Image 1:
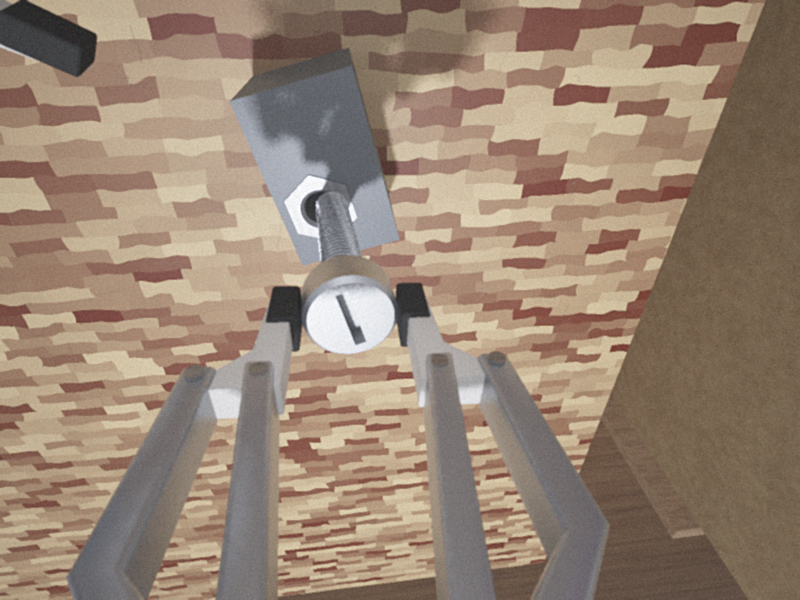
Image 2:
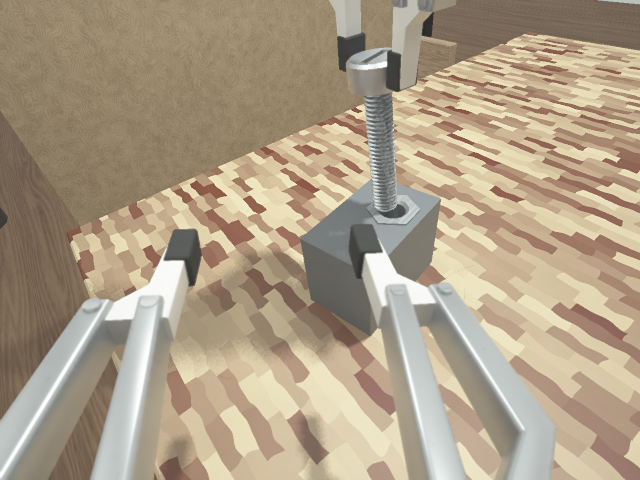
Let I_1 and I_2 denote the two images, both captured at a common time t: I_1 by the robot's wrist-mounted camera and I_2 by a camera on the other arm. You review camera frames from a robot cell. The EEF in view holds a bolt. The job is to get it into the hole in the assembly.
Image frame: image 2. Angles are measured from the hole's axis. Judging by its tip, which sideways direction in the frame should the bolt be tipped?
Left
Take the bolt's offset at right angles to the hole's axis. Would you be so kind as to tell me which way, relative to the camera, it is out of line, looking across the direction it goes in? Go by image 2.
Away from the camera
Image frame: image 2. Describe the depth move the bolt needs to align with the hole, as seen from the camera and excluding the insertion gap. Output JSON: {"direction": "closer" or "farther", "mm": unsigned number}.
{"direction": "closer", "mm": 3}
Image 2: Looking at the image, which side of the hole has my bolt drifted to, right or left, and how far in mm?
Left, 5 mm
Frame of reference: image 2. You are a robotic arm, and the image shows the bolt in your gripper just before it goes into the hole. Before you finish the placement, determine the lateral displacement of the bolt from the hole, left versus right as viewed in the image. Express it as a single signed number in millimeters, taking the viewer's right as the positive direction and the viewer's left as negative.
-5 mm
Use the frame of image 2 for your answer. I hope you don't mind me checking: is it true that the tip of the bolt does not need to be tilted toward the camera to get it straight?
Yes
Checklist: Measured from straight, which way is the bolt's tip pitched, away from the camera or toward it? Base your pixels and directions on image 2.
The tip is pitched 2° toward the camera.
